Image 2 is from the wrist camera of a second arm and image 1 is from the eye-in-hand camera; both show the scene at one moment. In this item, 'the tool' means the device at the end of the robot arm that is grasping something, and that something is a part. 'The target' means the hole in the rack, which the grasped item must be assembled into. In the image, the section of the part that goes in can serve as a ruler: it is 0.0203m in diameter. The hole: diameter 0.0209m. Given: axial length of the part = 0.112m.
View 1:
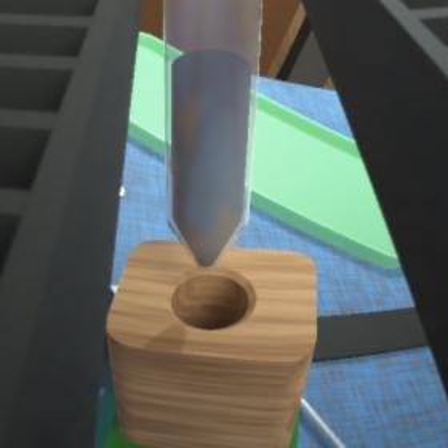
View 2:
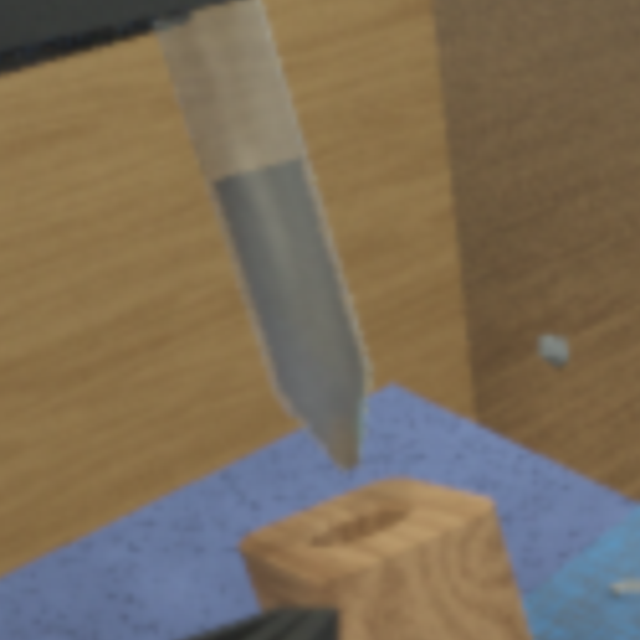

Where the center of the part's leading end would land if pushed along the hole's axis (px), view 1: (204, 289)
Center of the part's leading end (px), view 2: (349, 466)
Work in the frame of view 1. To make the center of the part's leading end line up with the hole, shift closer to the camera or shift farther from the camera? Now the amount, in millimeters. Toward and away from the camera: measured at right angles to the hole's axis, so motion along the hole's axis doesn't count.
Closer, 3.0 mm
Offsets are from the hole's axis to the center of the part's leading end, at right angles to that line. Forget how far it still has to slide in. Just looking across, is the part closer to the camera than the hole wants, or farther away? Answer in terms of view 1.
farther away
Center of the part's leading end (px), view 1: (205, 263)
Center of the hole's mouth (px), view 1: (210, 297)
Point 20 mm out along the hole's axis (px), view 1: (212, 249)
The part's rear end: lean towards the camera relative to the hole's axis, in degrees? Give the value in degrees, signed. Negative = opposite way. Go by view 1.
0
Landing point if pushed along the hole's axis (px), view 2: (365, 516)
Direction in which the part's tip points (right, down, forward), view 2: [0.23, 0.92, 0.31]
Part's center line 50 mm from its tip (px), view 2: (275, 229)
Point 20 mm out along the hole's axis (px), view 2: (329, 432)
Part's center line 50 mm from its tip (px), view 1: (210, 113)
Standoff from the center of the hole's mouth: 11.2 mm
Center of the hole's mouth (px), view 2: (357, 522)
